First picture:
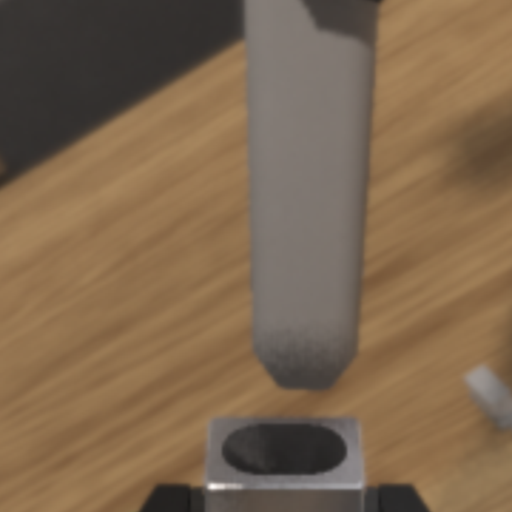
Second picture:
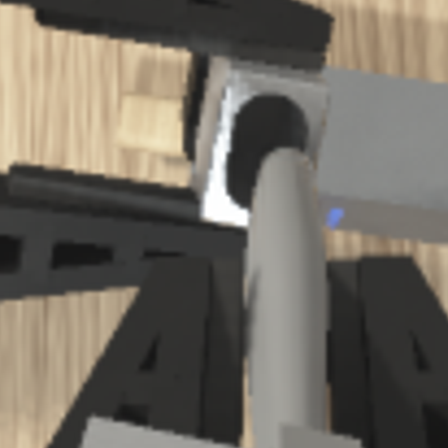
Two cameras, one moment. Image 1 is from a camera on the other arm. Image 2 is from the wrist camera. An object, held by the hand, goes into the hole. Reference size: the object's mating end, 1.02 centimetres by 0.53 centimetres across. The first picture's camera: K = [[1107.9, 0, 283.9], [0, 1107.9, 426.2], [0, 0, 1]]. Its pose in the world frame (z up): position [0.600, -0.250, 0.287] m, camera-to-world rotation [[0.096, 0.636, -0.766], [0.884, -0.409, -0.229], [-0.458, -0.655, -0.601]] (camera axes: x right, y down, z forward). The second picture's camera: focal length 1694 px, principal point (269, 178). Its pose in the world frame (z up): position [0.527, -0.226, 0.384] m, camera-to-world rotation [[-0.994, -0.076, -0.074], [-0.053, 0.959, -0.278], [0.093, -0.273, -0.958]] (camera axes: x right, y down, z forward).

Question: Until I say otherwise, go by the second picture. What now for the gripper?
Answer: Swing the object's rear end 3° right, pivoting on its leading end. Roll it 2° counterclockwise, as seen from its rear end. Move the object 1 mm left and 2 mm up in the image. Then guide it straight in.
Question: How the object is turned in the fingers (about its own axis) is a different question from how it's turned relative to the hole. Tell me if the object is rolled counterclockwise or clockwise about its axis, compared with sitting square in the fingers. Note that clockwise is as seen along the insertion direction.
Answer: Clockwise
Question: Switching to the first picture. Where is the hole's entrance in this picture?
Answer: (284, 448)
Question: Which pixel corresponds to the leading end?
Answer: (304, 379)
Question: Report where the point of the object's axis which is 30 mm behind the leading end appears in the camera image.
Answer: (310, 94)
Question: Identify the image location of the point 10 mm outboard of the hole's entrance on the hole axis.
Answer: (284, 370)
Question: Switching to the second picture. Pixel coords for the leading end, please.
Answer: (280, 191)
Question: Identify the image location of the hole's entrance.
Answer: (265, 154)
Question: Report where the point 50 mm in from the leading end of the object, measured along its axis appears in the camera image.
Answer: (286, 333)
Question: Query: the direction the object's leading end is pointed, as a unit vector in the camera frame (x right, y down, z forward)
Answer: [0.00, -0.19, 0.98]
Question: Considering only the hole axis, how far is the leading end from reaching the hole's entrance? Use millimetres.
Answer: 8 mm
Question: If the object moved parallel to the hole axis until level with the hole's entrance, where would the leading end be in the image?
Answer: (275, 175)
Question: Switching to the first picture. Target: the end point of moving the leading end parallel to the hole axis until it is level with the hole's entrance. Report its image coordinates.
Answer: (304, 439)
